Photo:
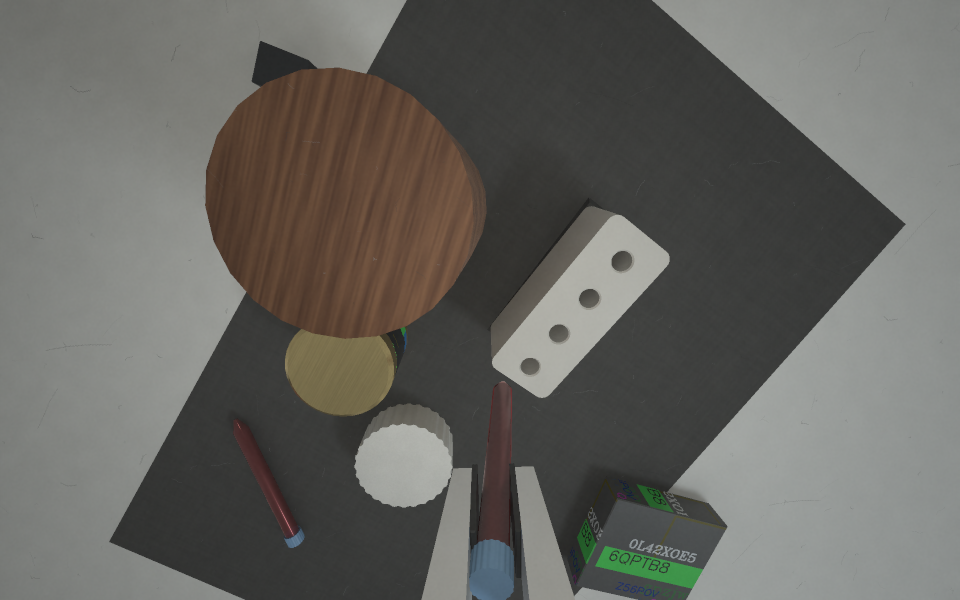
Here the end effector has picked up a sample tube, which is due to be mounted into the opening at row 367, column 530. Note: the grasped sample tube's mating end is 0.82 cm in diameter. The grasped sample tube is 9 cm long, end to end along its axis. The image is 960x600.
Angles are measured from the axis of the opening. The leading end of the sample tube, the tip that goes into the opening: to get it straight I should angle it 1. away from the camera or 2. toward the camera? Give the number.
2

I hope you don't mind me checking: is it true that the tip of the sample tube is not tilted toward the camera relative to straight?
Yes

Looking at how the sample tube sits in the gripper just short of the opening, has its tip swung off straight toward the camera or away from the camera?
Its tip has swung 2.3° away from the camera.

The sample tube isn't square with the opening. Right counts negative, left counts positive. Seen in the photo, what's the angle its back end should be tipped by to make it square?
-4.1°

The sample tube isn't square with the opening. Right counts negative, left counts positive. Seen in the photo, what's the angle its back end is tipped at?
4.1°

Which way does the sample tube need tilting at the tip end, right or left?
Left

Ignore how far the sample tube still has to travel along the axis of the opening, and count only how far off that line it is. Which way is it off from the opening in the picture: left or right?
Left
